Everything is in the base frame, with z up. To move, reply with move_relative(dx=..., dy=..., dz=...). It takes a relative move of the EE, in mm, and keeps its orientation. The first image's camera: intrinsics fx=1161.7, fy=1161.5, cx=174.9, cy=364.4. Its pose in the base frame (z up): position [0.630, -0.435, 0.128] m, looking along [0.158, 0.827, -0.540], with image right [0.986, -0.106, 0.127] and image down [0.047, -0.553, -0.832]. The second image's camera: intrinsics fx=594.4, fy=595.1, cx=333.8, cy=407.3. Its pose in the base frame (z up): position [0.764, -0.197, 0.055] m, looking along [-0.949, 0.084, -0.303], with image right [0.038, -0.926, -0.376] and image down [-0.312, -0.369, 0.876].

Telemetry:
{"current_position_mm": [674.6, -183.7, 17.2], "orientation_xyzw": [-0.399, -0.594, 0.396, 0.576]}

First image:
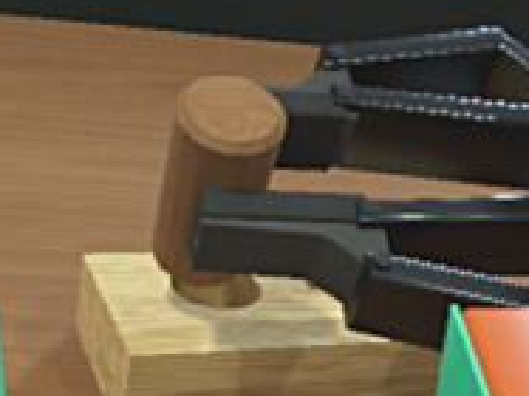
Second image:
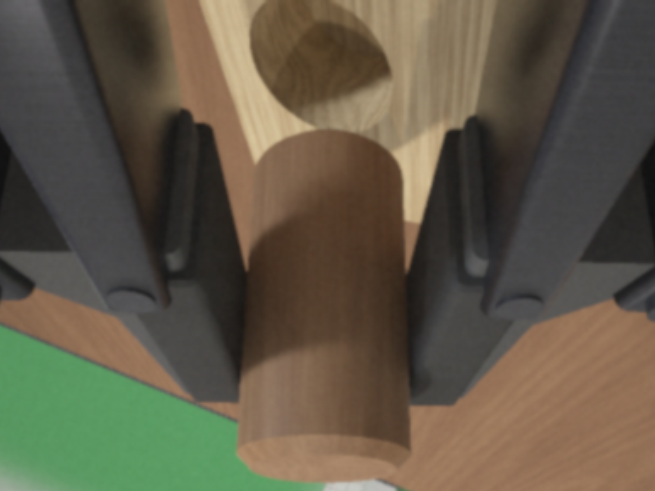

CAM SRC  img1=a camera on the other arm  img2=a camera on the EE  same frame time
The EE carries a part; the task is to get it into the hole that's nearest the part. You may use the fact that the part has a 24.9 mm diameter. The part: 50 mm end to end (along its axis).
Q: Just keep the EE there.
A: move_relative(dx=0.0, dy=0.0, dz=0.0)
